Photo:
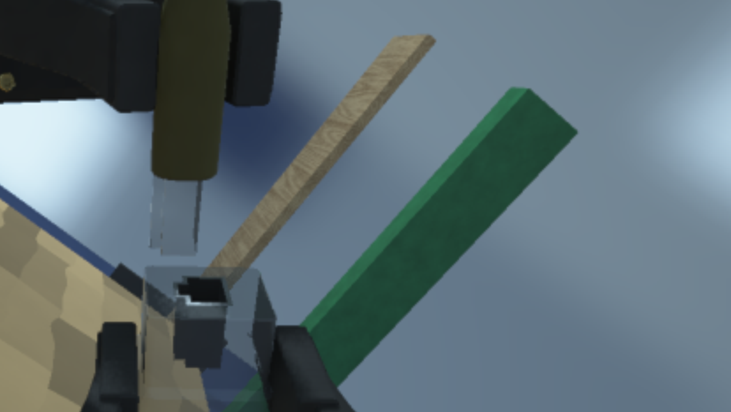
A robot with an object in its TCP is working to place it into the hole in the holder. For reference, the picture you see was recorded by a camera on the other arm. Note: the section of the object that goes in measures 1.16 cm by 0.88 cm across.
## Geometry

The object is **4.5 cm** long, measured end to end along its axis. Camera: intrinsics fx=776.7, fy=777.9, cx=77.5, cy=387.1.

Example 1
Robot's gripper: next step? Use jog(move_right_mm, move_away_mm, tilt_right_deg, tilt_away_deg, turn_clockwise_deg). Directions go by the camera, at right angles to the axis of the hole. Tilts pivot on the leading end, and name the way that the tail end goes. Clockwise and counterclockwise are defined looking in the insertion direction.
jog(6.5, 4.3, 0, 0, -2)
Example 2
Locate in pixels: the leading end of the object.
(177, 245)
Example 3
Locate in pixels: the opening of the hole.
(206, 290)
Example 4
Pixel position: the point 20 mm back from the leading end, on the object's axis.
(185, 141)
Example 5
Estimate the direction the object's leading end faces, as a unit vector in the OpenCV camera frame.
[0.00, 0.85, 0.52]
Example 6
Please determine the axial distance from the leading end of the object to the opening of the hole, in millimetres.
11
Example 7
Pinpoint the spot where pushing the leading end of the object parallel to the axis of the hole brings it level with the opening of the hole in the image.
(173, 296)
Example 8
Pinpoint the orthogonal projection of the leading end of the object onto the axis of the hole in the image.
(211, 239)
